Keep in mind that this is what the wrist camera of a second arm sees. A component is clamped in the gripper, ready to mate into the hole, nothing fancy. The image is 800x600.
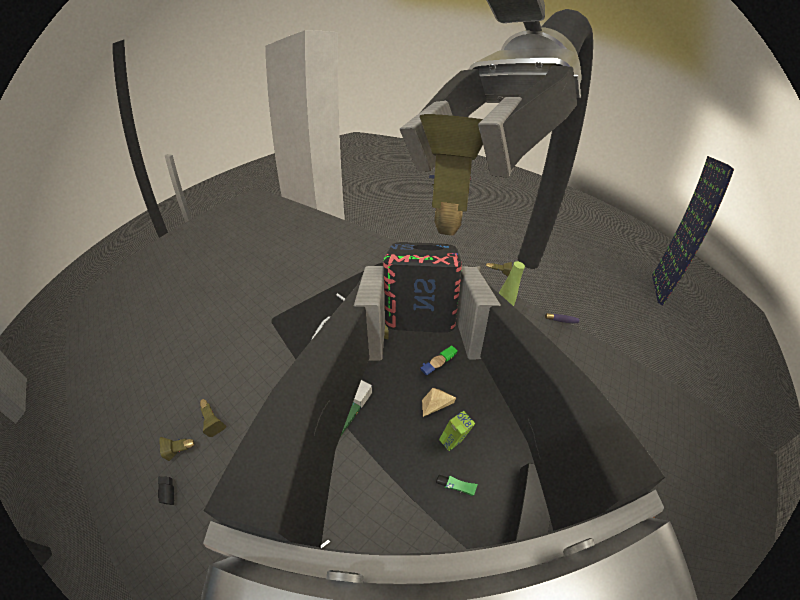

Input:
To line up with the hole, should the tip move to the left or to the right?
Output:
left
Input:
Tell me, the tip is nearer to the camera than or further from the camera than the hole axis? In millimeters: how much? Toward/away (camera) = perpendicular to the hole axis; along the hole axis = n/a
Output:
4 mm further
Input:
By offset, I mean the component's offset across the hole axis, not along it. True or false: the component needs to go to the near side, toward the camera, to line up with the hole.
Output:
True
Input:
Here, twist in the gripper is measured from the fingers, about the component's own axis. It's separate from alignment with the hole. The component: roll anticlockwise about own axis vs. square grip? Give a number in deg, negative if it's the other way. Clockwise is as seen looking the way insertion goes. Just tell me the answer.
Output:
30
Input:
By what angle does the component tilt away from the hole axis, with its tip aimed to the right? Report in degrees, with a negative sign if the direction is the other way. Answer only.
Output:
-3
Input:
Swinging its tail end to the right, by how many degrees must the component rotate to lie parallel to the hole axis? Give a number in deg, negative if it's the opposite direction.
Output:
-3
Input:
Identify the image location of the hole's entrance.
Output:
(427, 247)
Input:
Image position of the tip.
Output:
(446, 234)
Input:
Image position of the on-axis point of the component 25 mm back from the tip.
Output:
(452, 180)
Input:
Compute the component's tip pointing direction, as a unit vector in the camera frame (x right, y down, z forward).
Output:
[-0.06, 0.90, 0.43]
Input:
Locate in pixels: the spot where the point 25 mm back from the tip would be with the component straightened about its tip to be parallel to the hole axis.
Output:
(449, 179)
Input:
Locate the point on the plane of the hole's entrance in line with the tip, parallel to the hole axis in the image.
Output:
(445, 246)
